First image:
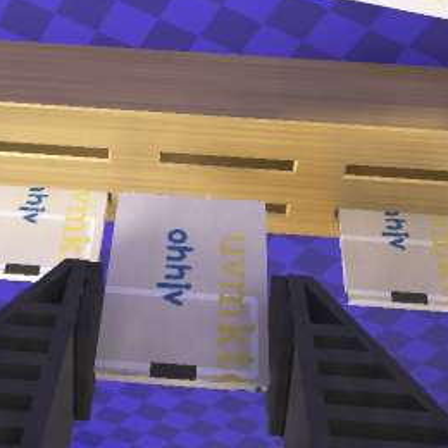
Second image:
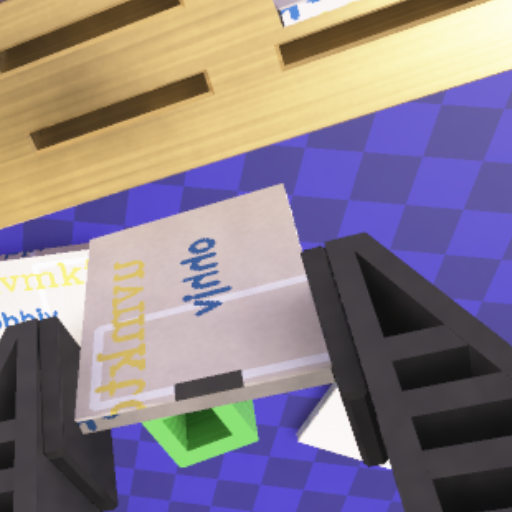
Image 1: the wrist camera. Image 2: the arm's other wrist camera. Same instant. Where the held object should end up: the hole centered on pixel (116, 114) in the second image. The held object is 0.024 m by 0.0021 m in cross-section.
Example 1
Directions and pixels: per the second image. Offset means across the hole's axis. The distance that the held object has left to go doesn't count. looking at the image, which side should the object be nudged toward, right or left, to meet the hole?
left
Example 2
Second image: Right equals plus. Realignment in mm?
-8.4 mm
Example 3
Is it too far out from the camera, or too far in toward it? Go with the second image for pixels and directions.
Too far out from the camera, 6.6 mm.
